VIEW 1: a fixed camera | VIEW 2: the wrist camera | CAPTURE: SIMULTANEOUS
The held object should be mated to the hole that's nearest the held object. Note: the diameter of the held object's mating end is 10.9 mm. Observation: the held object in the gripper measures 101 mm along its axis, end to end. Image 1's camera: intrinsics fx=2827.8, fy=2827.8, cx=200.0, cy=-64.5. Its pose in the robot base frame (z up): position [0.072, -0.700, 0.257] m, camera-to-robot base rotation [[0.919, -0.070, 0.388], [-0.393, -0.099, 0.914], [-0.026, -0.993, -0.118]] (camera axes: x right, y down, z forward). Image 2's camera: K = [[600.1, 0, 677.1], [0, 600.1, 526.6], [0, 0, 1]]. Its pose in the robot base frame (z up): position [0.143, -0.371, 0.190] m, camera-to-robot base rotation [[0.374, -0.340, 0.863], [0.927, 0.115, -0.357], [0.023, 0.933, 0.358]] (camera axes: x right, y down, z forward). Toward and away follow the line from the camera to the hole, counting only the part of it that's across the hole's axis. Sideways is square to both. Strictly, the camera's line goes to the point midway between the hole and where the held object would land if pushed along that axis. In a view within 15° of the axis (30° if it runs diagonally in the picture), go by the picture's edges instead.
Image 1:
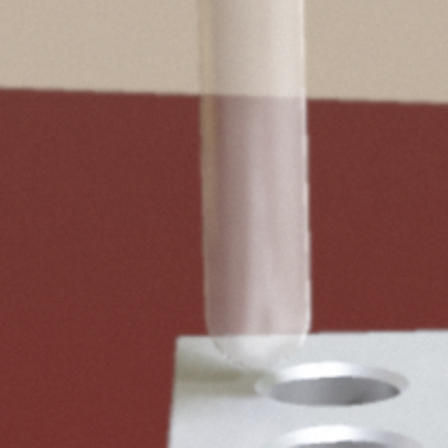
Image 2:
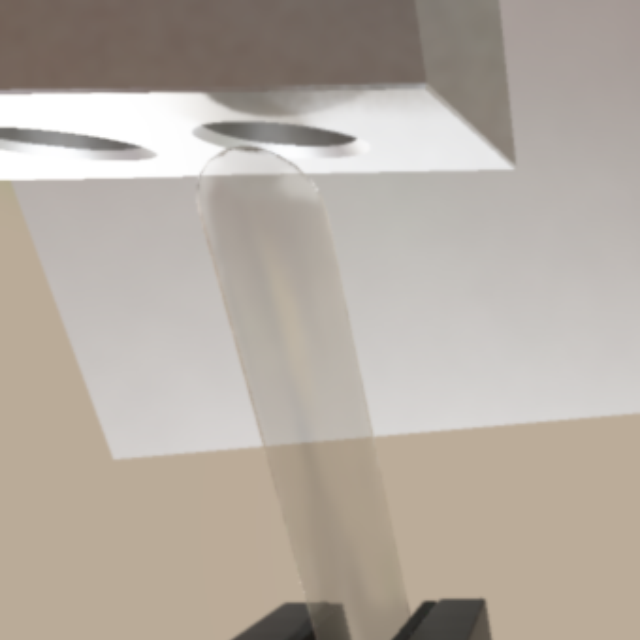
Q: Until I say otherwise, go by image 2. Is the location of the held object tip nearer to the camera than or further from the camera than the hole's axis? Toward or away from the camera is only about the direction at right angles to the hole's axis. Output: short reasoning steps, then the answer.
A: Image 2: tip at [250, 148], hole at [286, 142]
Image 1: tip at [258, 365], hole at [332, 384]
Let g be the gap along the axis, d the offset away from image 2's camera, and s the offset to the right in image 2
s ≈ -3.2 mm
In image 2 it looks 0.8 mm out along the axis: 0.98 g + 0.19 d = 0.8
In image 1 it looks -7.7 mm across the axis (right is positive): 0.89 d + 0.45 s = -7.7
Solving: g = 2.2 mm, d = -7.0 mm
Answer: nearer
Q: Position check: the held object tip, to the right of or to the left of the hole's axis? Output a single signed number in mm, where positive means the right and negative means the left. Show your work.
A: Tip at [250, 148], hole at [286, 142]
Gap along the axis ≈ 2.1 mm
Pushed straight in, it lands at [244, 122]
Its miss has a component of 37.9 px to the left
Scale that way ≈ 11.73 px/mm
Offset = 37.9 / 11.73 = 3.2 mm
Answer: -3.2
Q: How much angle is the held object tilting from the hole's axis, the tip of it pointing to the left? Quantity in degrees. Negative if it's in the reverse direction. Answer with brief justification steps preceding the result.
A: Tip at [250, 148]
50 mm back along its center line: [360, 607]
If it were straight, that would be at [360, 607]
The difference has a component of 0.0 px to the left
At about 9.02 px/mm, that's 0.0 / 9.02 = 0.0 mm
Its rear end leans asin(0.0 / 50) = 0° that way
Answer: 0
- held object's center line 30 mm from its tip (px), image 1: [252, 85]
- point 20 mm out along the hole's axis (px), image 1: [328, 198]
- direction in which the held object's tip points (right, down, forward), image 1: [0.03, 0.99, 0.12]
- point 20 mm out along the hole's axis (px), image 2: [329, 337]
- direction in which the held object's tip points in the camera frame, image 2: [-0.02, -0.93, -0.36]
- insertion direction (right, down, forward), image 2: [-0.02, -0.93, -0.36]
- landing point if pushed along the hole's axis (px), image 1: [259, 385]
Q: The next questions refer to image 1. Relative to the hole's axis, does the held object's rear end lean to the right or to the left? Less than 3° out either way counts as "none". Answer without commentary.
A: none
